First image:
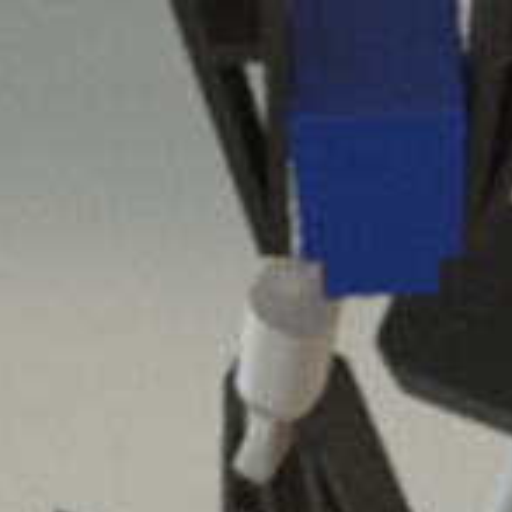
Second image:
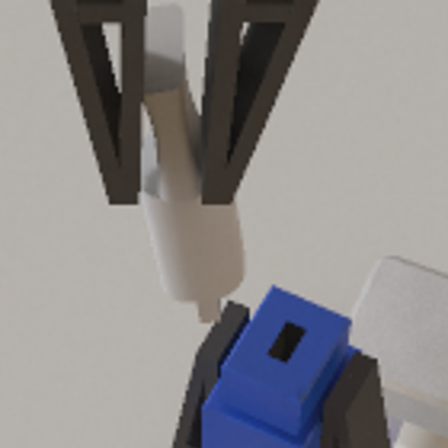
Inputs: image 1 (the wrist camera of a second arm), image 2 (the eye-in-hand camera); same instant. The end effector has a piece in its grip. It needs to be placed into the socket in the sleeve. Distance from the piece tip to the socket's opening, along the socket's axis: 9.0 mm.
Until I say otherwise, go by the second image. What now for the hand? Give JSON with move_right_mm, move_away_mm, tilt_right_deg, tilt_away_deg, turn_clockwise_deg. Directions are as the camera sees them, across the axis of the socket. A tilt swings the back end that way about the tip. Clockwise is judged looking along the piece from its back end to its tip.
{"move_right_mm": 8.7, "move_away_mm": 2.1, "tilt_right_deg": 9, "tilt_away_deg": -5, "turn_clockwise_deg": 30}
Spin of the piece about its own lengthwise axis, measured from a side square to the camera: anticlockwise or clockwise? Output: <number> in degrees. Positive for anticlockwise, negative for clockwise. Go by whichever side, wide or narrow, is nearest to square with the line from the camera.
-8
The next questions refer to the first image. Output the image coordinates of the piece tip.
(304, 256)
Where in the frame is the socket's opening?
(378, 238)
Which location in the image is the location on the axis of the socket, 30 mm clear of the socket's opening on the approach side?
(381, 421)
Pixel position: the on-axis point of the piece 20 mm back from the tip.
(282, 376)
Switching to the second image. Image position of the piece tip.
(210, 305)
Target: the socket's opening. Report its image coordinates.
(286, 342)
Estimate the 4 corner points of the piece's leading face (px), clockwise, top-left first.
(199, 289), (220, 286), (221, 321), (200, 324)
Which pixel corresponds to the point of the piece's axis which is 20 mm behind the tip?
(182, 164)
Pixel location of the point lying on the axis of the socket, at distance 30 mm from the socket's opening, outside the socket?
(308, 154)
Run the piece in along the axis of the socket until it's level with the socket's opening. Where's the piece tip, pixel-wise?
(209, 354)
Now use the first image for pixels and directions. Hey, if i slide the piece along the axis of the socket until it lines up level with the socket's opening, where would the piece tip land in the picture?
(298, 192)
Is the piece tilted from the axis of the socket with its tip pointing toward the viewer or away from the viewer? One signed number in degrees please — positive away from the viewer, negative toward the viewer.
0
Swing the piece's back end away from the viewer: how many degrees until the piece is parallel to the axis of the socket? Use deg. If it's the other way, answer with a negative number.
0
